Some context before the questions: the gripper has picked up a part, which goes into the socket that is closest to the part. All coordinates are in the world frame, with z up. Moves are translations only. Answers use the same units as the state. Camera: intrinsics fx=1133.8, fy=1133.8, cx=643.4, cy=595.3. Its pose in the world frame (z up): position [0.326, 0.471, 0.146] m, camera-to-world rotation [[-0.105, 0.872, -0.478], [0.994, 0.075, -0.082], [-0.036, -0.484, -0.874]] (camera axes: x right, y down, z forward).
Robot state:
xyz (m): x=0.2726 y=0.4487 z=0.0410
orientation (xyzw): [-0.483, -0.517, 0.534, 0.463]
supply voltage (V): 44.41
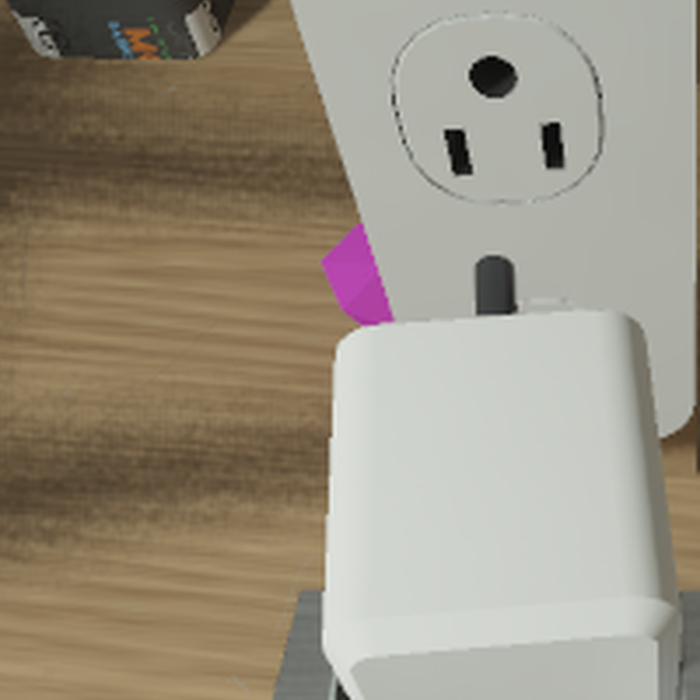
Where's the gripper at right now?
x=0.2726 y=0.4487 z=0.0410
